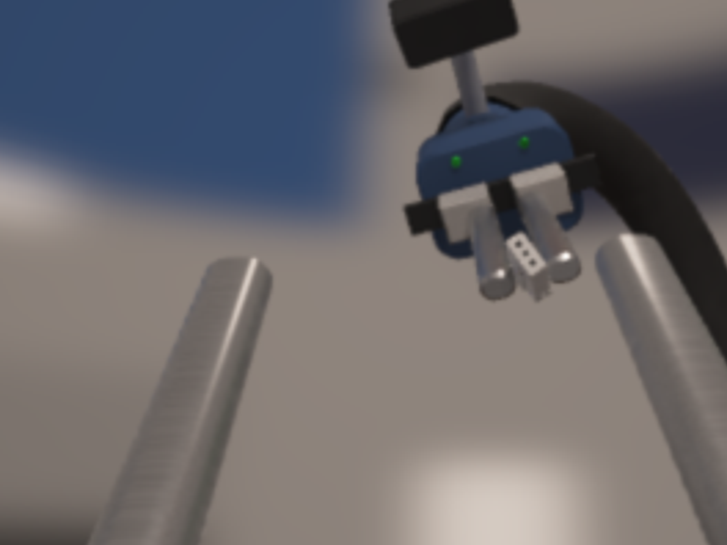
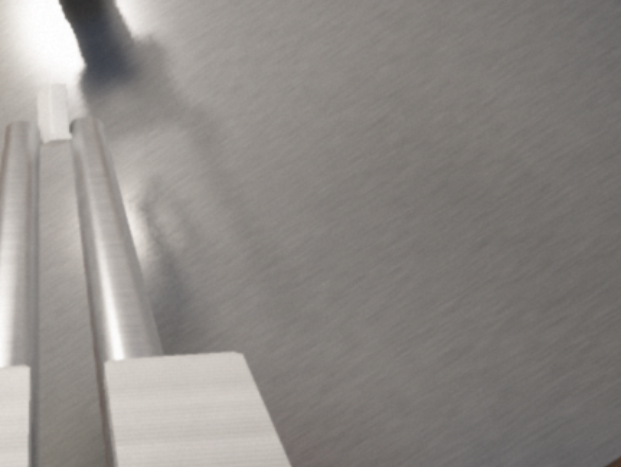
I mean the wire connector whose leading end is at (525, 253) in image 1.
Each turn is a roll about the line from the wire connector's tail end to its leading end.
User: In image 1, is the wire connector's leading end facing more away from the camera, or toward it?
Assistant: Toward
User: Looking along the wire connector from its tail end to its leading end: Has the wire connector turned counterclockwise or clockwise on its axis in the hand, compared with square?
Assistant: Clockwise
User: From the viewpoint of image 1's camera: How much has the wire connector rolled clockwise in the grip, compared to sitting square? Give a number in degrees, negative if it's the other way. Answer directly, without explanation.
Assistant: -19
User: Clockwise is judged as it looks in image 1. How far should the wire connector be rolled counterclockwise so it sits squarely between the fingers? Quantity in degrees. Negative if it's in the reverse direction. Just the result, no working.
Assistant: -19
